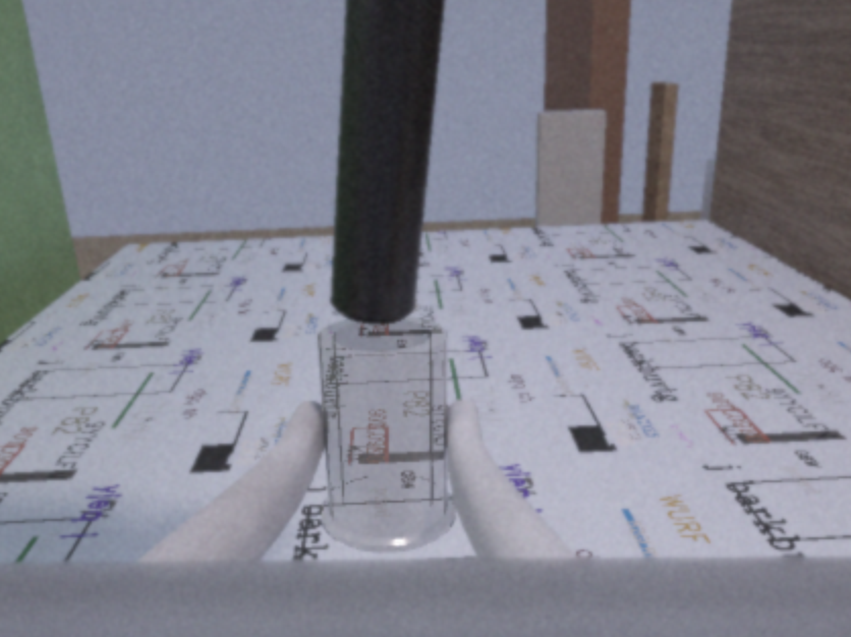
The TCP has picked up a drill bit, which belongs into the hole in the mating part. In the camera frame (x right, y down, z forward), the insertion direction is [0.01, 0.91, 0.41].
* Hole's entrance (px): [382, 334]
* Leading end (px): [372, 312]
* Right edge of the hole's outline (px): [431, 332]
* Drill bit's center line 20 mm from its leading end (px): [382, 179]
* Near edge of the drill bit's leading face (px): [372, 324]
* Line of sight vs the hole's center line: 71°
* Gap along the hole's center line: 2.9 mm
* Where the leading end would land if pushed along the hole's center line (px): [372, 330]
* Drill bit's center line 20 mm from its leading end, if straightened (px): [366, 178]
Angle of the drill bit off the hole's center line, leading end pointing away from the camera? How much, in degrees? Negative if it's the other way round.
3
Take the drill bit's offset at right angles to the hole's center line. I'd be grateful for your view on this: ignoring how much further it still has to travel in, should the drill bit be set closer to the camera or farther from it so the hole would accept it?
closer
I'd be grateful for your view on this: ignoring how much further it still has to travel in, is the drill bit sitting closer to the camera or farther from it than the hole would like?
farther
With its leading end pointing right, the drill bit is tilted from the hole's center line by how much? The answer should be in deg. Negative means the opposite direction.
-6
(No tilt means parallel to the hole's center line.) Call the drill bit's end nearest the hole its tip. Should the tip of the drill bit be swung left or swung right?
It should be swung right.
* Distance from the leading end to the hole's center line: 2.5 mm
